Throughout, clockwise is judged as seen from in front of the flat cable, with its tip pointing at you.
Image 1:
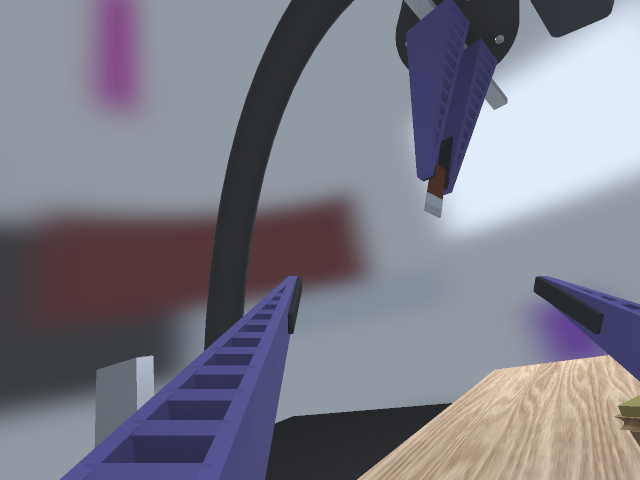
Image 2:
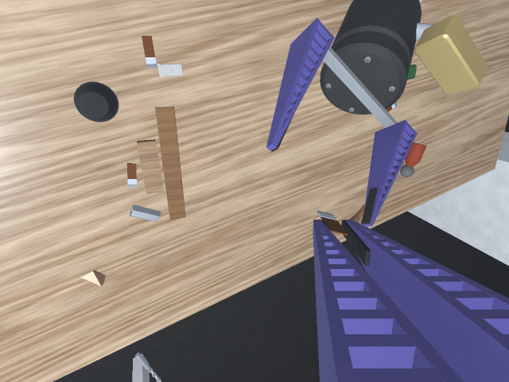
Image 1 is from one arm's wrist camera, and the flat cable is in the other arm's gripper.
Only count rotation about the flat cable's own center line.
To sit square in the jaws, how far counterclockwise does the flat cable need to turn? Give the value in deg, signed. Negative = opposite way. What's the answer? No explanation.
-14

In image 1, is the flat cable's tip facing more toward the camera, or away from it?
toward
